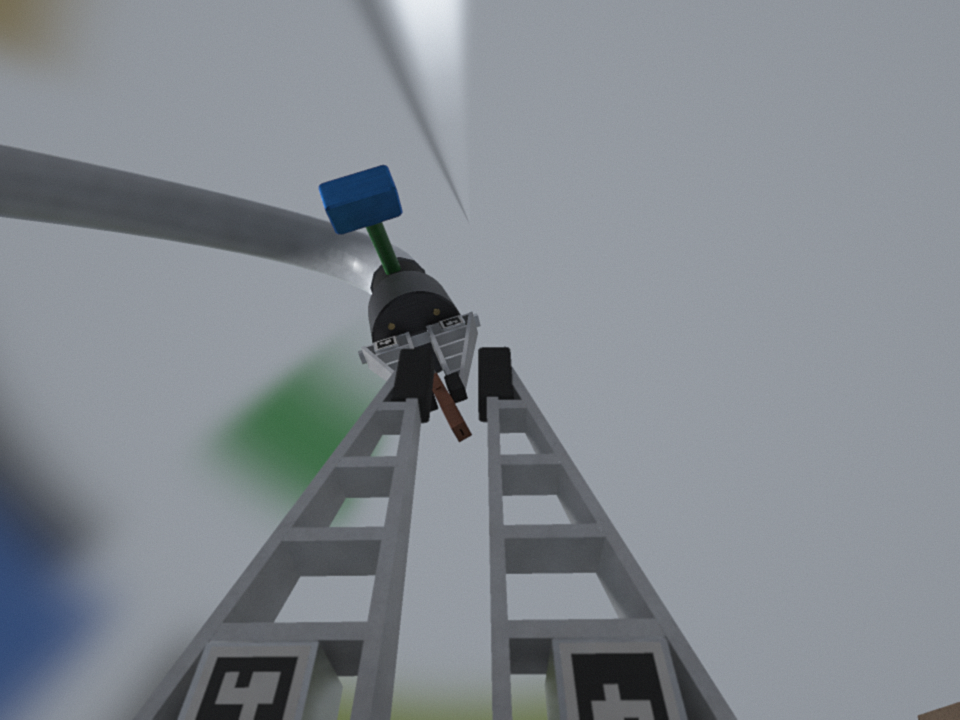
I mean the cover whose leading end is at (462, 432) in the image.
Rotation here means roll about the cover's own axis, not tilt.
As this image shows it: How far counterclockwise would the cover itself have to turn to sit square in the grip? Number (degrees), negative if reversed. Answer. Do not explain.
-9
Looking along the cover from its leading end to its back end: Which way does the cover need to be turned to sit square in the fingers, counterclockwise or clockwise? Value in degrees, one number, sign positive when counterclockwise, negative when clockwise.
-9
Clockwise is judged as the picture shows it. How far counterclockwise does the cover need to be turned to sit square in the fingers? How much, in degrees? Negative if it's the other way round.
-9
